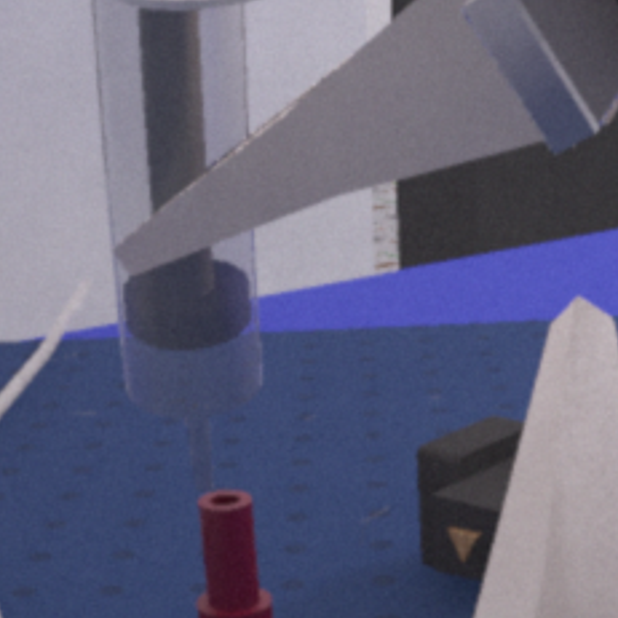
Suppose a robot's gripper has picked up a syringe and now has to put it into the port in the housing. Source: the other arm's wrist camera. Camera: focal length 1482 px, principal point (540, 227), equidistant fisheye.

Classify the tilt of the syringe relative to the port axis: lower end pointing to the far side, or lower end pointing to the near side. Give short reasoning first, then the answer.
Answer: If it were straight, the syringe would be seen about 70° from end-on
It's seen about 55° from end-on
Its tail end leans 70 - 55 = 15° to the near side, so its lower end points to the far side
Answer: far side
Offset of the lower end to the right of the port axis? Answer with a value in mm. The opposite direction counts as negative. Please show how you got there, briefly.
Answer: Lower end at (204, 486), port at (224, 499)
Gap along the axis ≈ 2.4 mm
Pushed straight in, it lands at (205, 499)
Its miss has a component of 19.5 px left
Scale that way ≈ 5.68 px/mm
Offset = 19.5 / 5.68 = 3.4 mm
Answer: -3.4
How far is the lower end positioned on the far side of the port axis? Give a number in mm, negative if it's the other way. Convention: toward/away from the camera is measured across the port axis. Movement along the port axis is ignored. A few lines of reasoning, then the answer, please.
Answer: Lower end at (204, 486), port at (224, 499)
Gap along the axis ≈ 2.4 mm
Pushed straight in, it lands at (205, 499)
Its miss has a component of 2.3 px to the far side
Scale that way ≈ 2.02 px/mm
Offset = 2.3 / 2.02 = 1.1 mm
Answer: 1.1
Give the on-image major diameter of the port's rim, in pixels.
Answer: 31
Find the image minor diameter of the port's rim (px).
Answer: 11
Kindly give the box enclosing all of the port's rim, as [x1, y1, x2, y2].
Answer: [209, 494, 240, 505]
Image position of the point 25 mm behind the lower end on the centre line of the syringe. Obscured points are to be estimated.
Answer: (192, 363)
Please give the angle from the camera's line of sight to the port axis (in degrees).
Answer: 69
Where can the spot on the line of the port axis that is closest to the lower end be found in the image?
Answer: (223, 487)
